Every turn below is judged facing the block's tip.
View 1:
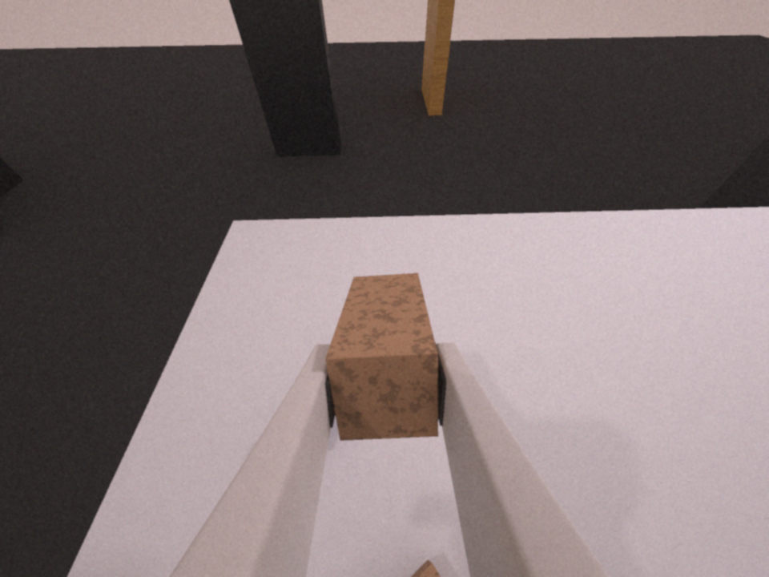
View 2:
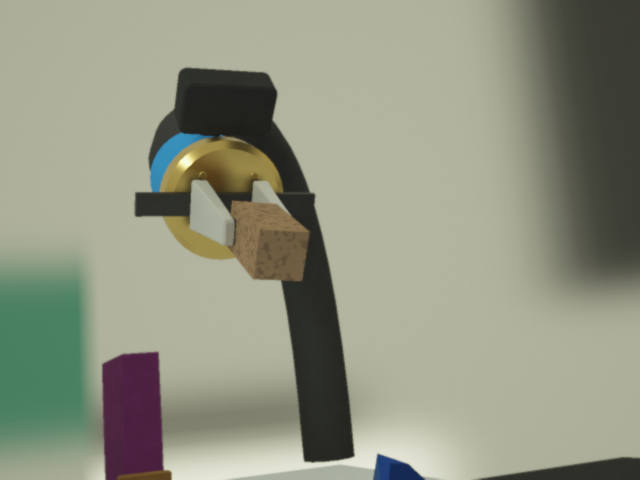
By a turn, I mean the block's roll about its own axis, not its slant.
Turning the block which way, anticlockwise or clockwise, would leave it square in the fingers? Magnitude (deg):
4° anticlockwise
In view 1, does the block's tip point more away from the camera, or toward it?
away
